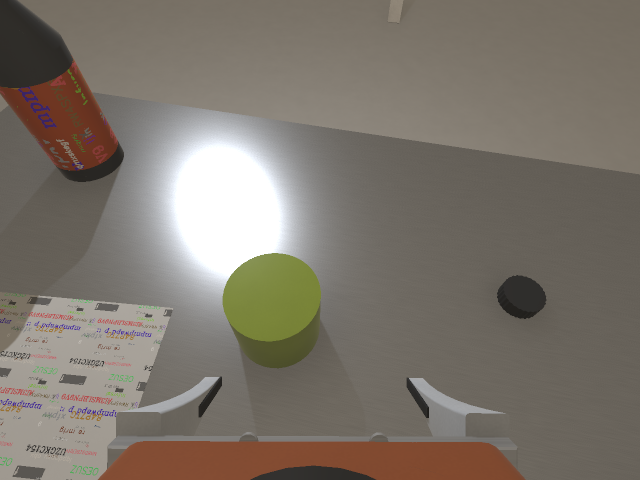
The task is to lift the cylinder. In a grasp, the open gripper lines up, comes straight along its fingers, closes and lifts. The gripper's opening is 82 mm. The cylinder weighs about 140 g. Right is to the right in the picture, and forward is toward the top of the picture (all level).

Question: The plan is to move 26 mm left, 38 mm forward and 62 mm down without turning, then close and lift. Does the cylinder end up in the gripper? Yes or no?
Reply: No

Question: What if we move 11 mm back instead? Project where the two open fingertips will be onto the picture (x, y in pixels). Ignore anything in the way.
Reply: (218, 408) and (409, 409)

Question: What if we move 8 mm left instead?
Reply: (203, 381) and (387, 381)

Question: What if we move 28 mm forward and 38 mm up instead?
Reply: (214, 284) and (415, 285)

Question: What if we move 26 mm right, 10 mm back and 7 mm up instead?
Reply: (278, 401) and (475, 402)

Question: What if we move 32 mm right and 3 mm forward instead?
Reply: (294, 374) and (475, 375)

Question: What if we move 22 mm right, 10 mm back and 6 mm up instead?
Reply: (269, 403) and (465, 404)

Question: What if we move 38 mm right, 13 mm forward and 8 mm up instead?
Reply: (307, 345) and (488, 347)
